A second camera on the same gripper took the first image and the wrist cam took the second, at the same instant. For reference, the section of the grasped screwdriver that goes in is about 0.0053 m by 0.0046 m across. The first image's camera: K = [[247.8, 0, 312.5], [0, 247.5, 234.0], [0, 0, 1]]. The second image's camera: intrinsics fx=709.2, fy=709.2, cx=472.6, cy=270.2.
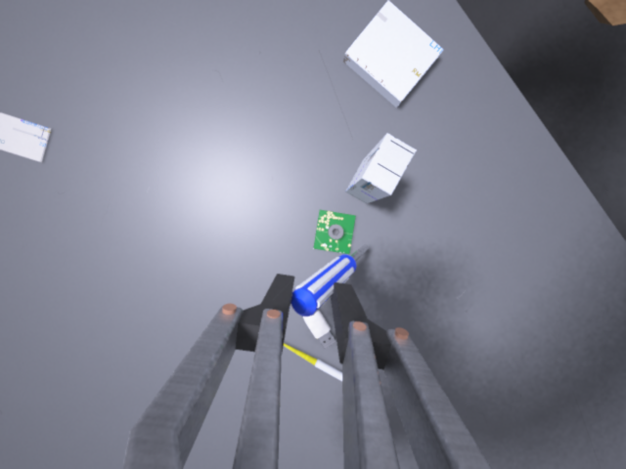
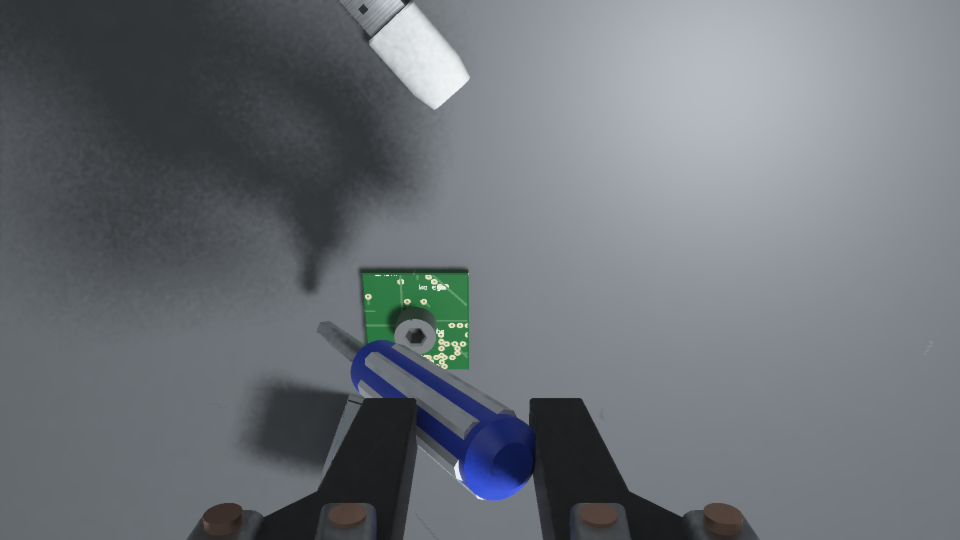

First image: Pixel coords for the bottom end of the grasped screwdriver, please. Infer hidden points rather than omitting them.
[365, 247]

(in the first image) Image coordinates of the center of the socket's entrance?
[335, 231]

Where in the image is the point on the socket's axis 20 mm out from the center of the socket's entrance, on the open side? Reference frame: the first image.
[339, 232]

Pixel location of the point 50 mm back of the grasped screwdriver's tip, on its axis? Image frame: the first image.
[342, 267]

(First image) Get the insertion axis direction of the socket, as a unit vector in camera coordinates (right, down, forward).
[-0.03, -0.04, 1.00]

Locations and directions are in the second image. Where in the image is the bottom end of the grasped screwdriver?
[325, 329]

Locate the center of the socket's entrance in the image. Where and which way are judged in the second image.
[415, 337]

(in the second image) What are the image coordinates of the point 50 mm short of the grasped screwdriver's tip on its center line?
[389, 376]

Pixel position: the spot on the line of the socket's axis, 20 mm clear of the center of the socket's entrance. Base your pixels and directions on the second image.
[409, 375]

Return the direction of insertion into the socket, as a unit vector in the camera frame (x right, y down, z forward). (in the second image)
[0.00, -0.44, 0.90]

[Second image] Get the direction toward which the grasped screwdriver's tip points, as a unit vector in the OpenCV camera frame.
[-0.47, -0.14, 0.87]

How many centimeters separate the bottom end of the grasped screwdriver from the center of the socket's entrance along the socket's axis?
0.95 cm

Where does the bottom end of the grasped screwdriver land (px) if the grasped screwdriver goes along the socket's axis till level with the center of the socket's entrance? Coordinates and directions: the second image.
[331, 312]

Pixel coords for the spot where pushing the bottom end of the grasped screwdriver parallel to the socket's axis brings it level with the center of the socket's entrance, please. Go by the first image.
[362, 246]

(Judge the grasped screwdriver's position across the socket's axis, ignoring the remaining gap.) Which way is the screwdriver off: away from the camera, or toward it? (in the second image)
toward

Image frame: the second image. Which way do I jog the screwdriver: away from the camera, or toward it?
away

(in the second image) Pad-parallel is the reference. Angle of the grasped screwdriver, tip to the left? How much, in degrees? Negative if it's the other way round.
28

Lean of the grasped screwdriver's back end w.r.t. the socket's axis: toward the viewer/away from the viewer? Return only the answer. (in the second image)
Toward

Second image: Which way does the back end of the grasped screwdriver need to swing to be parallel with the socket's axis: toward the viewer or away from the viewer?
Away

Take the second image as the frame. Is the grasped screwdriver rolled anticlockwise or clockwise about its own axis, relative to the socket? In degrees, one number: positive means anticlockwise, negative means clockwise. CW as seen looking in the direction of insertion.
0

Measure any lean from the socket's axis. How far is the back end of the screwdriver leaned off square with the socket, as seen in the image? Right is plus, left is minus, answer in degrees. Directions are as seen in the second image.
22°

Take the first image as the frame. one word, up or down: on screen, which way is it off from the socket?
down

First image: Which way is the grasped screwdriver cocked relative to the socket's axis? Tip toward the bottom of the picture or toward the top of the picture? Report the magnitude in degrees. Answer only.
Up, 10°

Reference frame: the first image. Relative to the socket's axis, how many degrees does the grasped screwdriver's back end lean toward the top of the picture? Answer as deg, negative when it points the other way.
-10
